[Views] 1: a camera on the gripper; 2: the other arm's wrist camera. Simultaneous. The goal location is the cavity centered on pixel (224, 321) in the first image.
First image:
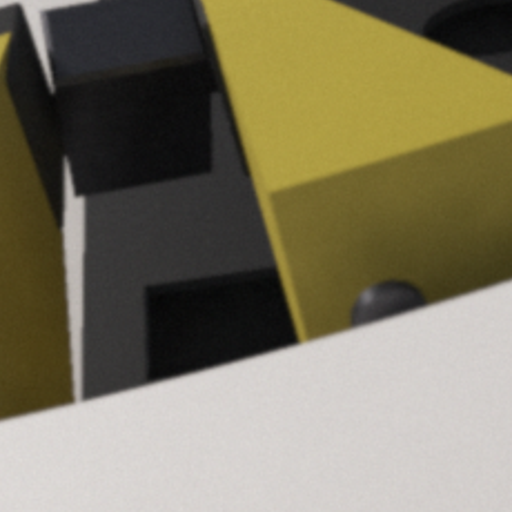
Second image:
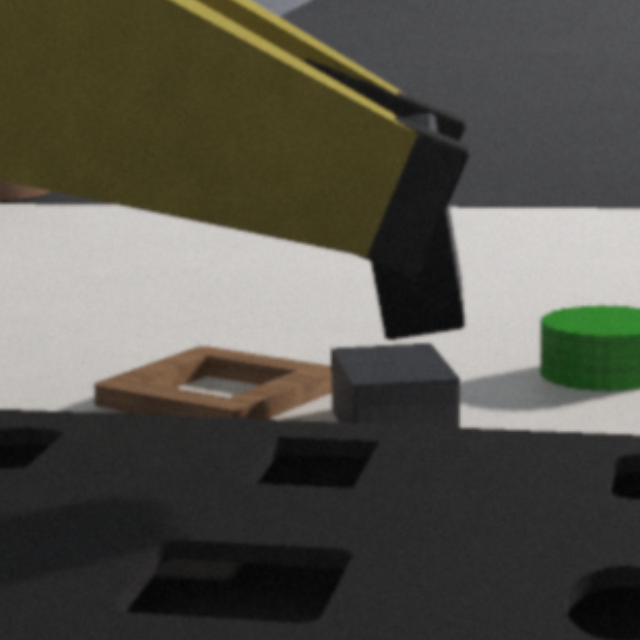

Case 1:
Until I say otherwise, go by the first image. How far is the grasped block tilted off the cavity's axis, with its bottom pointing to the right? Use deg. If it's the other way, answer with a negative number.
-8

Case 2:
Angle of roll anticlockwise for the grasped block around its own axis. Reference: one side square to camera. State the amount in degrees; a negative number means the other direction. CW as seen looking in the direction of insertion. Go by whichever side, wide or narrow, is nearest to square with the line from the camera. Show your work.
Across its bottom, its midline runs from (74, 163) to (197, 140)
Square to the camera, that would run from (73, 158) to (198, 145)
So it's rolled about 5° anticlockwise
So: 5

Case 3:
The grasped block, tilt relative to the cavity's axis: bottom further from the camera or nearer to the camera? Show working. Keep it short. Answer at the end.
If it were straight, the grasped block would be seen about 41° from end-on
It's seen about 32° from end-on
Its top leans 41 - 32 = 9° nearer to the camera, so its bottom points further from the camera
So: further

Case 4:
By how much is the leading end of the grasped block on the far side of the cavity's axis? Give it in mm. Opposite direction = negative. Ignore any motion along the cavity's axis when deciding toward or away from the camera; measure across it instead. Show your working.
The first image: bottom at (136, 152), cavity at (224, 321)
The second image: bottom at (425, 312), cavity at (313, 461)
Let g be the gap along the axis, d the offset away from the first image's camera, and s the offset to the right in the first image
s ≈ -3.7 mm
In the first image it looks 26.9 mm out along the axis: 0.53 g + 0.85 d + 0.02 s = 26.9
In the second image it looks 22.6 mm out along the axis: 0.95 g + 0.01 d - 0.3 s = 22.6
Solving: g = 22.4 mm, d = 17.7 mm
So: 17.7

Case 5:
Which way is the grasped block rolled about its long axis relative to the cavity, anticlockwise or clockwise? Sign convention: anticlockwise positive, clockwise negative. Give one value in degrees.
8

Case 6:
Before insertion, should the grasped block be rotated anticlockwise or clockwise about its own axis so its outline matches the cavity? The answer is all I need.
clockwise
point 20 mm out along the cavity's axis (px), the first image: (198, 246)
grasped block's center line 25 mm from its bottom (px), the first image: (124, 48)
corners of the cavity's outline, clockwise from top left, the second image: (277, 436), (380, 441), (353, 488), (243, 483)
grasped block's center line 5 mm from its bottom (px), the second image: (420, 282)
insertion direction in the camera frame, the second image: [0.03, 0.96, 0.27]
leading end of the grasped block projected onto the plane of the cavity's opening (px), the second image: (425, 451)
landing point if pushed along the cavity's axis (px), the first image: (168, 239)

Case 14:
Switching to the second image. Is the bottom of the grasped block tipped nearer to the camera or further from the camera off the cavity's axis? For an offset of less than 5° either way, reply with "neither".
further

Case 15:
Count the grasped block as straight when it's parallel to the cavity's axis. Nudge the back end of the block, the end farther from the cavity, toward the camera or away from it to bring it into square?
Away from it
